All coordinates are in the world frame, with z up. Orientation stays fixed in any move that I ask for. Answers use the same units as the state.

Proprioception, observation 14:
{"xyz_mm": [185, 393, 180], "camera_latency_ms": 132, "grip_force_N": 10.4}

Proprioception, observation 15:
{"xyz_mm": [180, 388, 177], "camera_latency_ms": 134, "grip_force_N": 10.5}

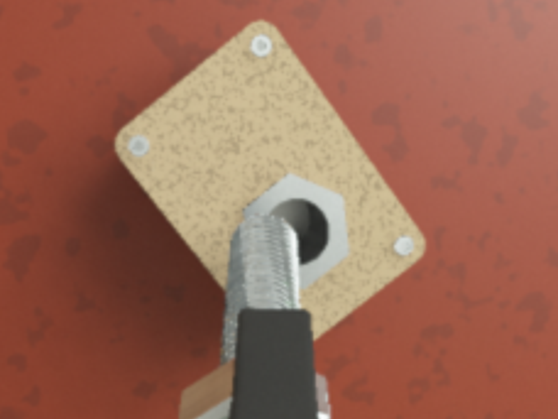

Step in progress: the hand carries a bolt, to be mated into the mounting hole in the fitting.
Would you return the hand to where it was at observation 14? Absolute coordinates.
[185, 393, 180]
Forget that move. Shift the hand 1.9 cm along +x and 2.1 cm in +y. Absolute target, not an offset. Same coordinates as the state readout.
[199, 409, 177]
